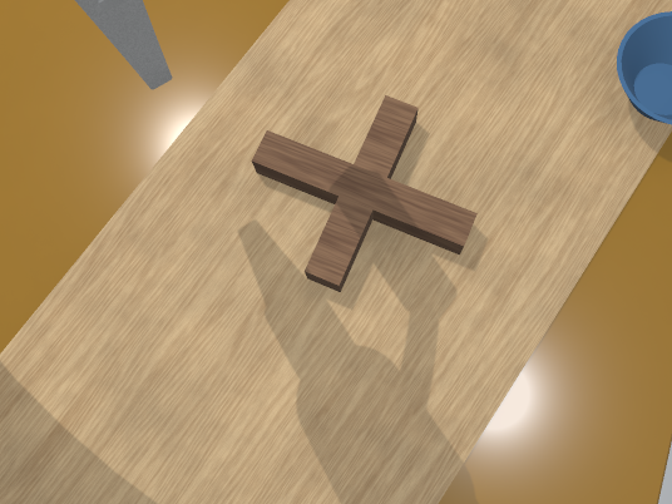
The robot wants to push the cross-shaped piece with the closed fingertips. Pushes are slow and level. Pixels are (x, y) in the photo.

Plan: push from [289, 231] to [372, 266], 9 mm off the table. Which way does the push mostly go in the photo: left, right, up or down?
right

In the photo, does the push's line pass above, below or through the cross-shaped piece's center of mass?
Below it

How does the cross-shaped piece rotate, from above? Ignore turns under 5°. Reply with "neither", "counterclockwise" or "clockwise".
counterclockwise
